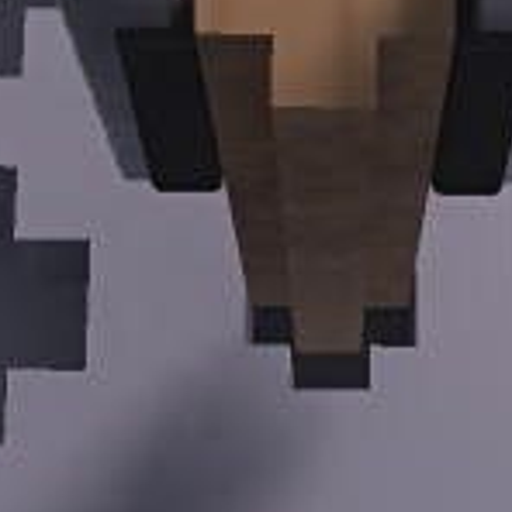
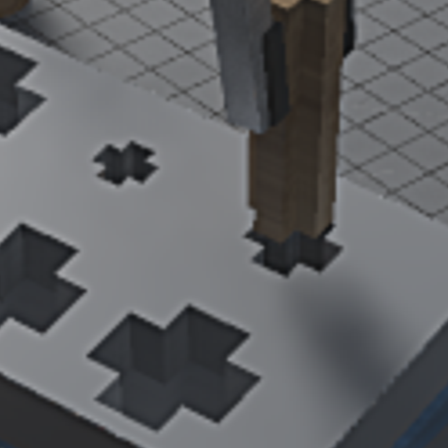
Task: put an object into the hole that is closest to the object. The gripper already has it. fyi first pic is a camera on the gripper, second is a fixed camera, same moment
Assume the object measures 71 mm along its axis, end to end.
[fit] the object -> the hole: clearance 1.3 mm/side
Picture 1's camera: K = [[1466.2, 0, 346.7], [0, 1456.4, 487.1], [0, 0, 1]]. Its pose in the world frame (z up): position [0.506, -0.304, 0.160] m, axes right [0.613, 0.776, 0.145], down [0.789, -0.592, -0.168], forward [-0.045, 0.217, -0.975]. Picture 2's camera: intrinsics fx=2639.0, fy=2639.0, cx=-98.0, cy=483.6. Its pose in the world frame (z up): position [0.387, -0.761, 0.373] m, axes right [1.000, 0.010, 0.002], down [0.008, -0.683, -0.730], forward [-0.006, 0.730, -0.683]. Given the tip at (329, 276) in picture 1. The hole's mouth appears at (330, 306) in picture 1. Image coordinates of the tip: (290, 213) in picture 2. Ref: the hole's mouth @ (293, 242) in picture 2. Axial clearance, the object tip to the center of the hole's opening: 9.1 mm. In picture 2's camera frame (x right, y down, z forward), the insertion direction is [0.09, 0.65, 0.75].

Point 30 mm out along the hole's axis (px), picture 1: (329, 227)
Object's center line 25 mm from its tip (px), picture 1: (328, 203)
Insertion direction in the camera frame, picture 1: [-0.01, 0.17, 0.99]
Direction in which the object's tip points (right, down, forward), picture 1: [-0.01, 0.17, 0.99]
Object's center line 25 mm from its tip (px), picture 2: (293, 135)
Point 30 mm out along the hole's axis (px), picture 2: (297, 150)
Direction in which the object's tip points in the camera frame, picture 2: [0.08, 0.65, 0.75]
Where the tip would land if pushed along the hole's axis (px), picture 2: (289, 240)
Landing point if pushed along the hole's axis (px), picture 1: (329, 298)
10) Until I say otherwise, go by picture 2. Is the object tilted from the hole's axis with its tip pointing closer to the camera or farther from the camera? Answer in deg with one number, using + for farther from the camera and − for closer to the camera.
0
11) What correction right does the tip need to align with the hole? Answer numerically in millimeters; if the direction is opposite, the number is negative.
1.0
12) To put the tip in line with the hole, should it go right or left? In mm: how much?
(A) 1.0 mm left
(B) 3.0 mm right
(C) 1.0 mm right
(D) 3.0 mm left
C
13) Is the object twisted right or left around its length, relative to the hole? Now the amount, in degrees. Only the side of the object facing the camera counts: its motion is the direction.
0 deg
